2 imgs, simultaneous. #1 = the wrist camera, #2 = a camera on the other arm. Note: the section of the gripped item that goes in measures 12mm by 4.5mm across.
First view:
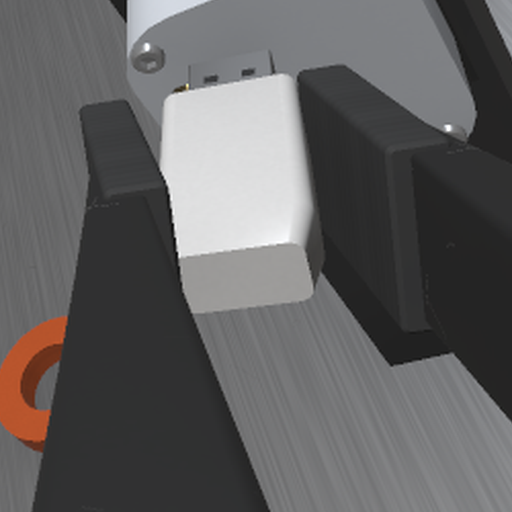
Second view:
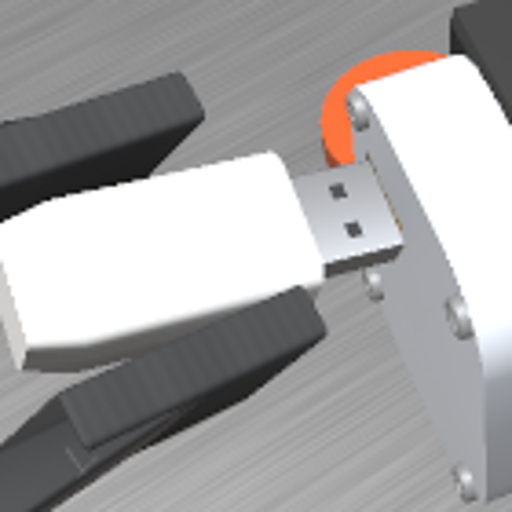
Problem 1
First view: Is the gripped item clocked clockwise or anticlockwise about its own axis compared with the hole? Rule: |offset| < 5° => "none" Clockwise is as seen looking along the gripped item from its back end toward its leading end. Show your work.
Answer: Across its leading end, its midline runs from [191, 76] to [273, 61]
Matched to the hole, that would run from [194, 84] to [270, 53]
So it's rolled about 14° clockwise
Final answer: clockwise
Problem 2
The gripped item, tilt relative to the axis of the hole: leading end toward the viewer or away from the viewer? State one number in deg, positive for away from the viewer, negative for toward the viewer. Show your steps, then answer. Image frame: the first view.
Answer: If it were straight, the gripped item would be seen about 44° from end-on
It's seen about 30° from end-on
Its back end leans 44 - 30 = 14° toward the viewer, so its leading end points away from the viewer
Final answer: 14
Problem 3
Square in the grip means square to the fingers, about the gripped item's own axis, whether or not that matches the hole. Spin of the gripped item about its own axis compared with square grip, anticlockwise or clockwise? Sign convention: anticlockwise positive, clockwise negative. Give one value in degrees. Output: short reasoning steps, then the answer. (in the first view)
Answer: Across its leading end, its midline runs from [191, 76] to [273, 61]
Square in the fingers, that would run from [190, 71] to [273, 66]
So it's rolled about 9° anticlockwise
Final answer: 9
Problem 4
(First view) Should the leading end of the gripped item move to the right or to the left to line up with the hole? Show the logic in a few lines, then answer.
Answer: Leading end at [231, 69], hole at [217, 86]
Gap along the axis ≈ 1.5 mm
Pushed straight in, it lands at [231, 62]
Its miss has a component of 16.0 px to the right
Scale that way ≈ 6.82 px/mm
Offset = 16.0 / 6.82 = 2.3 mm
Final answer: left
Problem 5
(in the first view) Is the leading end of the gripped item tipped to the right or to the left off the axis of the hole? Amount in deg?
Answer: 2° right
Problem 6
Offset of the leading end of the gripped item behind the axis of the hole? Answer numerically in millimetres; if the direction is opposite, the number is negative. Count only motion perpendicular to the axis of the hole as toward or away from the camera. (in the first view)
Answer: -4.9
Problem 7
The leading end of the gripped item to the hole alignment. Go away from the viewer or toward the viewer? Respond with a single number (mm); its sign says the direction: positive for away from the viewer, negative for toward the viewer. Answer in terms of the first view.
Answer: 4.9
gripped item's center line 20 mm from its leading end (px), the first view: [235, 144]
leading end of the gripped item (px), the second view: [383, 209]
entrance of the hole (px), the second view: [384, 199]
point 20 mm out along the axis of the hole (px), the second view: [231, 251]
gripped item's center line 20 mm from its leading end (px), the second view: [230, 245]
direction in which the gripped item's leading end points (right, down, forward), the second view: [0.88, -0.16, 0.44]
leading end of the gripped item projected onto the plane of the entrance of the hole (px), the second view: [394, 205]
